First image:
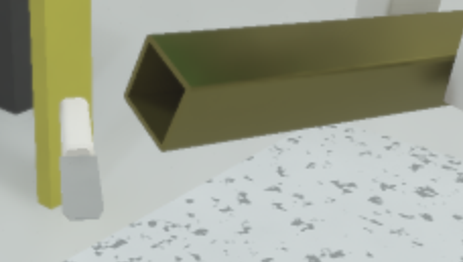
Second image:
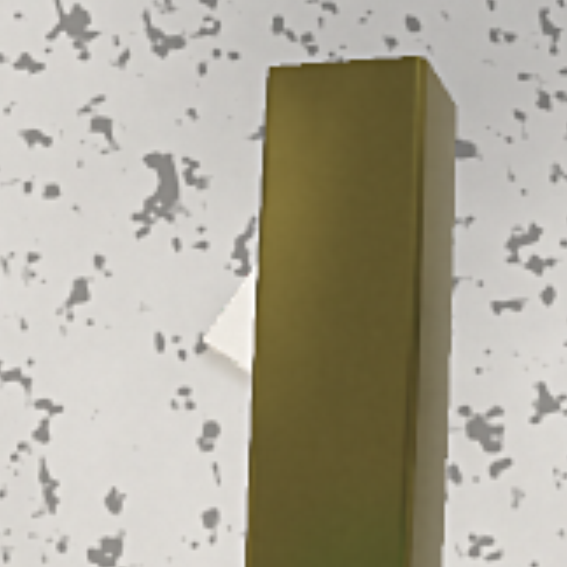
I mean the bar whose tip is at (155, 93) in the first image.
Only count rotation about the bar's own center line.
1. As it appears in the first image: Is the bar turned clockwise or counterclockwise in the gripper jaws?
clockwise

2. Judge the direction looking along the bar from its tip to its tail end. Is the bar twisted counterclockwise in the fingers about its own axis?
no

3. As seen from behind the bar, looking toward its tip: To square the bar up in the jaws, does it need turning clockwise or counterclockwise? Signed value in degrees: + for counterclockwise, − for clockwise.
-17.3

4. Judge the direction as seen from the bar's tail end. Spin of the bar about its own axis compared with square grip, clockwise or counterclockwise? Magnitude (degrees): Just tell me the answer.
counterclockwise, 17.3 deg
